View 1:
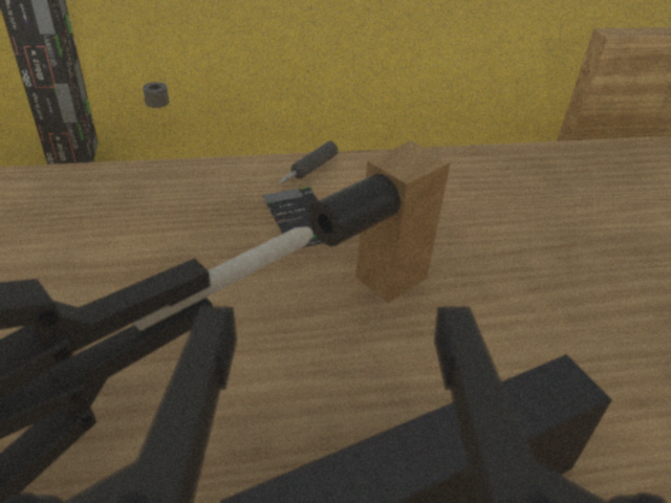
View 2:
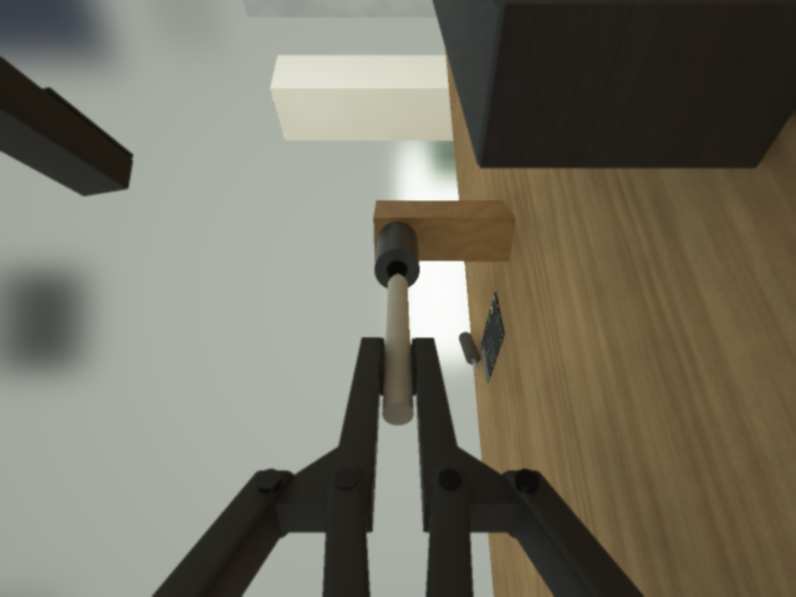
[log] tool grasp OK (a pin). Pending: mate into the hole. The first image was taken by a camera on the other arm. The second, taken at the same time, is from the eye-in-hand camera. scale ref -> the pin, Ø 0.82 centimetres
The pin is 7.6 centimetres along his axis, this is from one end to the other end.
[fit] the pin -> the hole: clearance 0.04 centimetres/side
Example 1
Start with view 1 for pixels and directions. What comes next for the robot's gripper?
It's lined up and straight, so push it straight in.
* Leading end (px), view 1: [309, 232]
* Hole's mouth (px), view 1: [324, 224]
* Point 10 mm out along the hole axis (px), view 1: [306, 233]
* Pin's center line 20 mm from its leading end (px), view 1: [269, 252]
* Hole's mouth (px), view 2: [397, 270]
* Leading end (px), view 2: [398, 279]
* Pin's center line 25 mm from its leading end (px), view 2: [398, 311]
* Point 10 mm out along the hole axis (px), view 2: [397, 281]
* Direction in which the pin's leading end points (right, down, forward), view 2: [0.00, -0.50, 0.87]
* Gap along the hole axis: 8.3 mm
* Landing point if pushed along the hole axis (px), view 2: [398, 270]
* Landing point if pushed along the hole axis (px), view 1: [324, 224]
